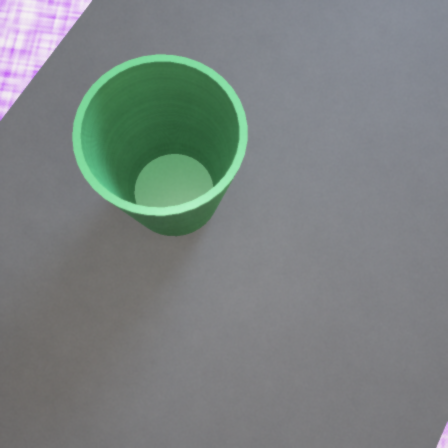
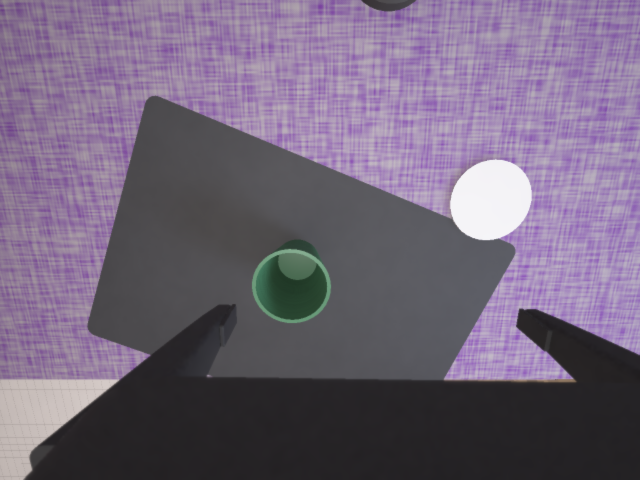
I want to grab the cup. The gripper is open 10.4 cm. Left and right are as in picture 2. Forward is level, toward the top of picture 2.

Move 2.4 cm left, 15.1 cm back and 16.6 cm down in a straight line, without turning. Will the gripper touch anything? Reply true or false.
false
